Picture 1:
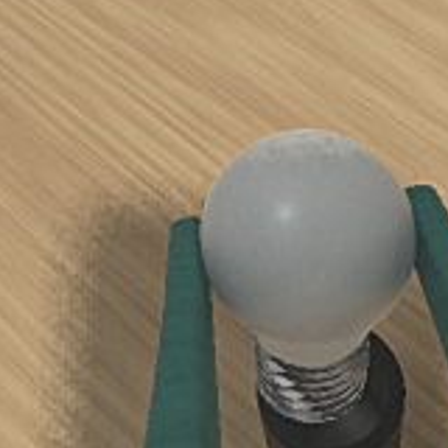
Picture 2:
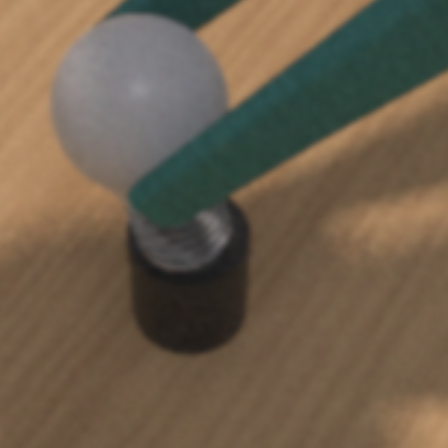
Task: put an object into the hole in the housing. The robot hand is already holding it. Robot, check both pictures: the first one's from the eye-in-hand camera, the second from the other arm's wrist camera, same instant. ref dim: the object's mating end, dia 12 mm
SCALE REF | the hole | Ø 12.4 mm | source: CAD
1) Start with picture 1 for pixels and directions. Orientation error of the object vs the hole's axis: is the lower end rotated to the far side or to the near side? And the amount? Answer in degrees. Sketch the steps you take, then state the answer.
Lower end at (311, 373)
30 mm back along its center line: (306, 201)
If it were straight, that would be at (300, 257)
The difference has a component of 58.5 px to the far side
At about 10.5 px/mm, that's 58.5 / 10.5 = 5.6 mm
Its top leans asin(5.6 / 30) = 11° that way, so its lower end points to the near side
Answer: 11° to the near side
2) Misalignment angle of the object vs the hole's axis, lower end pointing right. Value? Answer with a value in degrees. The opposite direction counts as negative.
-2
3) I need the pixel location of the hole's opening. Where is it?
(330, 388)
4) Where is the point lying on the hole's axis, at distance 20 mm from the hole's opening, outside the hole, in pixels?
(326, 320)
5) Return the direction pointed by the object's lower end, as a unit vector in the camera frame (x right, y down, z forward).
[0.10, 0.71, 0.69]
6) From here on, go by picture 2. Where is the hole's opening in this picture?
(188, 233)
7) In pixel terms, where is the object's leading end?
(185, 233)
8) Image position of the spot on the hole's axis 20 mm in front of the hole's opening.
(186, 132)
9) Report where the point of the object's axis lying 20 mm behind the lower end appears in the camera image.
(149, 133)
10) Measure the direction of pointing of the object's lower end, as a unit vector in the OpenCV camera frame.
[0.18, 0.50, 0.84]
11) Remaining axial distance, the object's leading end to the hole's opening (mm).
2.9 mm
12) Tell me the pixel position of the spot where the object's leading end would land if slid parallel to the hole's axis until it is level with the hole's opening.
(185, 246)
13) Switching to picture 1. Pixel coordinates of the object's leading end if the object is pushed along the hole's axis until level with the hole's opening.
(312, 382)
